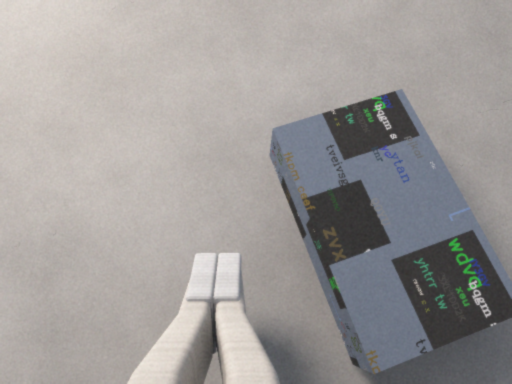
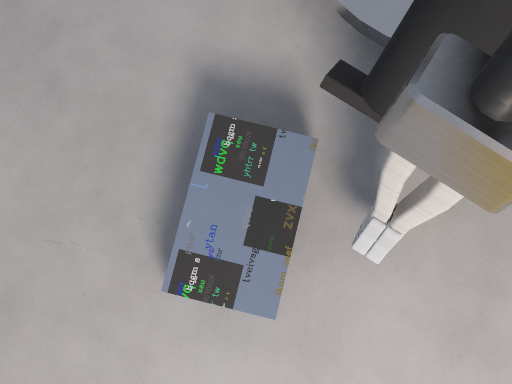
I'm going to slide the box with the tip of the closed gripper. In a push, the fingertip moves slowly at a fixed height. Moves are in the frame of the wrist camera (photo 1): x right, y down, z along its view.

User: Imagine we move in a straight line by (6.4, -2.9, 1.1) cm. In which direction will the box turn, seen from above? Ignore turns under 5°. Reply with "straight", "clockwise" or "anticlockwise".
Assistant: clockwise

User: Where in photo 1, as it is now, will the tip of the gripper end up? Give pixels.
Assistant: (402, 191)

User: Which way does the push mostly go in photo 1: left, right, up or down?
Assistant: right

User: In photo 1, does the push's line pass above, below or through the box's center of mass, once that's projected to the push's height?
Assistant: Above it

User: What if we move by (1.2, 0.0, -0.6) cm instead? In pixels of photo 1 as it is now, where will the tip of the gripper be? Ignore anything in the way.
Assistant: (256, 284)

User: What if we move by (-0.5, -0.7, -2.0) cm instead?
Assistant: (192, 270)
